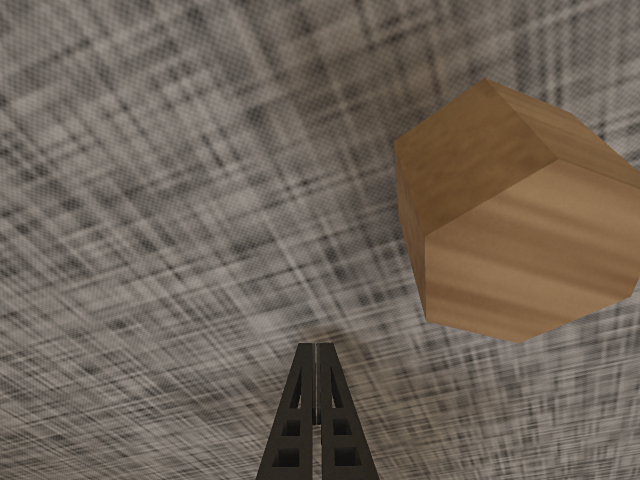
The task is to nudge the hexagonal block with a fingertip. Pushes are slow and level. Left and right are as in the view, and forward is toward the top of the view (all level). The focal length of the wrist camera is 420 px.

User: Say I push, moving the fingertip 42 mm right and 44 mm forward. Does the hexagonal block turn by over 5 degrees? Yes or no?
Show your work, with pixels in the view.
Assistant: The push goes from (315, 352) to (501, 233).
In the view, it goes mostly right.
The center of mass is at (501, 212). Projected to the push's height, it's at (490, 193).
The push's line passes below the center of mass.
Pushing right, below the center of mass, turns it counterclockwise.
Answer: Yes

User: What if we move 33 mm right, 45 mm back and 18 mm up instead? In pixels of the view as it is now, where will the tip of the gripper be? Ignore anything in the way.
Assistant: (416, 478)

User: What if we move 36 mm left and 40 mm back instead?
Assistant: (216, 422)

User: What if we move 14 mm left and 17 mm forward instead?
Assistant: (264, 315)
